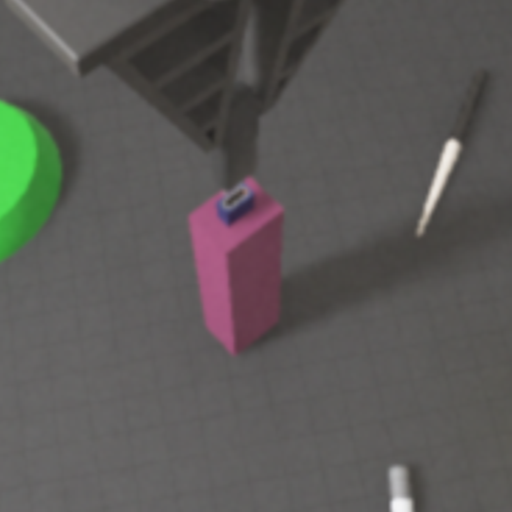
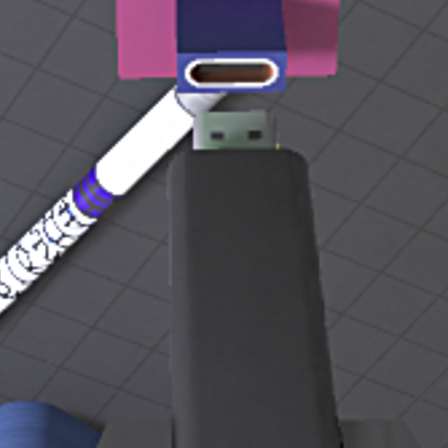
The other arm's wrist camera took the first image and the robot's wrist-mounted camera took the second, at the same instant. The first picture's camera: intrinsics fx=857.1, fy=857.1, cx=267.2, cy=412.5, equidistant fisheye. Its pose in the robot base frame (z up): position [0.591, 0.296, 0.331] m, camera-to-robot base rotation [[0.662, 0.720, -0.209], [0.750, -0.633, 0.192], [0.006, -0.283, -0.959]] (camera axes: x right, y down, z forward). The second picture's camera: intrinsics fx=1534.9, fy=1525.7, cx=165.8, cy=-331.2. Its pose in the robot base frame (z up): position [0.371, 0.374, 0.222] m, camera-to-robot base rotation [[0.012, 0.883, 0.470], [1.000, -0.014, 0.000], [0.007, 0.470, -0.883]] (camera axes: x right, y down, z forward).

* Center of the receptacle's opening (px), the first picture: (235, 197)
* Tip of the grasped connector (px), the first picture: (234, 186)
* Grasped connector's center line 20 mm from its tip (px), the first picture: (234, 151)
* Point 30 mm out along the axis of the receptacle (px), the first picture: (232, 143)
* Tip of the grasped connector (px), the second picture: (234, 118)
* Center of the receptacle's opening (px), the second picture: (231, 72)
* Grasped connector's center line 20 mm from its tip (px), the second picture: (245, 290)
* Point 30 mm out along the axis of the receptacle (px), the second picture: (247, 317)
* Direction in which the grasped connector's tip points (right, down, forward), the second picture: [-0.01, -0.51, 0.86]
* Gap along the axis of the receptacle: 6.7 mm
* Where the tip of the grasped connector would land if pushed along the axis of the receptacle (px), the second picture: (231, 71)
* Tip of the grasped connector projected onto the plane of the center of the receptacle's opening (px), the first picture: (234, 197)
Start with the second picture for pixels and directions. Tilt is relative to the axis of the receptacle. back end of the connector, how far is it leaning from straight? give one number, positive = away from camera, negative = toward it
+2°
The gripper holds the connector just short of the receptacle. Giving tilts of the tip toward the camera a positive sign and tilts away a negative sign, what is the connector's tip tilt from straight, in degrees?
+2°
